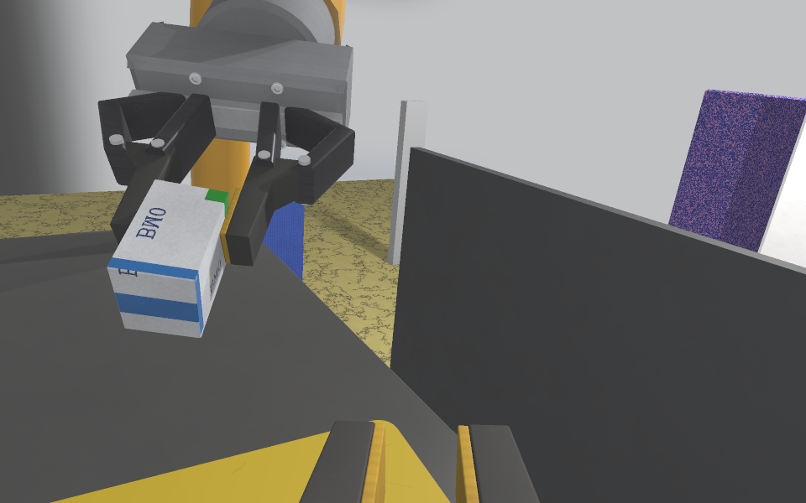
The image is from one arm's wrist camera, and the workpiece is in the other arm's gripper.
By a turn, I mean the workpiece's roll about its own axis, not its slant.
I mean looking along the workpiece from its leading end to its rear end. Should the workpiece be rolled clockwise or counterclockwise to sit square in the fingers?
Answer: Counterclockwise

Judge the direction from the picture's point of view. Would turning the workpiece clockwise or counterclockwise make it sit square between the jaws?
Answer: Counterclockwise

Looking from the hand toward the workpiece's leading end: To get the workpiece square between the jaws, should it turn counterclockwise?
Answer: No

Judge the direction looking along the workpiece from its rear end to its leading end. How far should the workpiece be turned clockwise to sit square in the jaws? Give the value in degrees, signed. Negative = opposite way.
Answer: 6

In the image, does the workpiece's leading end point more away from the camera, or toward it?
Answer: Toward
